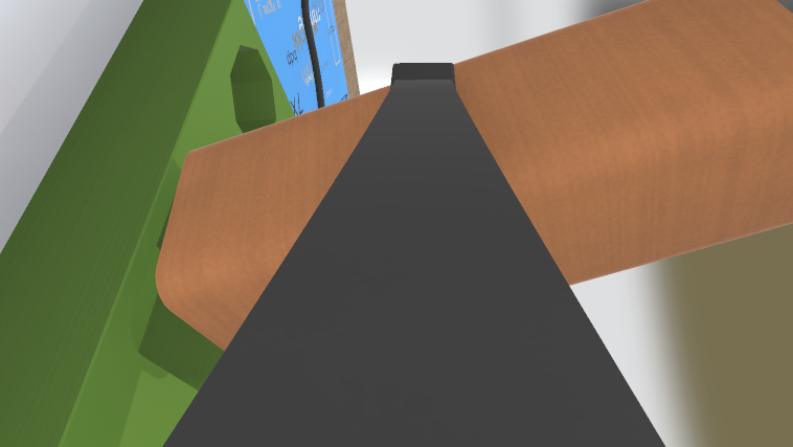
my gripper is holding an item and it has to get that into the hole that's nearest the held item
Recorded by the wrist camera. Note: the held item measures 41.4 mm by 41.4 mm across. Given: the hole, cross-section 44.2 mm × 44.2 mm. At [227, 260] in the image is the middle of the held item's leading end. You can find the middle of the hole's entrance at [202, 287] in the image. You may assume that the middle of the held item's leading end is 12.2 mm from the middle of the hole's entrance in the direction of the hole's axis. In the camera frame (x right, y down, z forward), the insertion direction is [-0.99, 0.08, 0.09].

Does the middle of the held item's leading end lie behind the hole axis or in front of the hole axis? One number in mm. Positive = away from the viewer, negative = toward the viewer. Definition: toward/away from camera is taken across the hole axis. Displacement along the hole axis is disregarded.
-11.3

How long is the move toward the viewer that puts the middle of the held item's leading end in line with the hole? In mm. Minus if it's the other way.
-11.3
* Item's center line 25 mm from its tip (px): [327, 230]
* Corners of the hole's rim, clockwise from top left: [185, 165], [252, 253], [218, 403], [121, 342]
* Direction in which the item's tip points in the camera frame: [-0.95, 0.30, 0.10]
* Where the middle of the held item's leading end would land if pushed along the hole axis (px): [177, 263]
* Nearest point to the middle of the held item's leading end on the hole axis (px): [248, 285]

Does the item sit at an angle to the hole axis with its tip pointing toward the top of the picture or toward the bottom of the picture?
Down

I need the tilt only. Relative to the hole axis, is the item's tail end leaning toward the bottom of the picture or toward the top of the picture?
Up

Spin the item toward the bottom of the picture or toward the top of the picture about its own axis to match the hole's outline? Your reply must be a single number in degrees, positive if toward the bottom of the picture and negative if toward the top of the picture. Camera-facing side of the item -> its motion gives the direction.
5.1

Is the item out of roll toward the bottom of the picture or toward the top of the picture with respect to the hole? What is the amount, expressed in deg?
5.1° up
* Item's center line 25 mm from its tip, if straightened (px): [332, 254]

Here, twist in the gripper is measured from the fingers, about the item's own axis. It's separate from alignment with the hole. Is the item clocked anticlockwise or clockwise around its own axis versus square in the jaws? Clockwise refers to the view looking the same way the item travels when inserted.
Anticlockwise
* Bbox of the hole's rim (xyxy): [121, 165, 252, 403]

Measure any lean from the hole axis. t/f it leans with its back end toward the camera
true
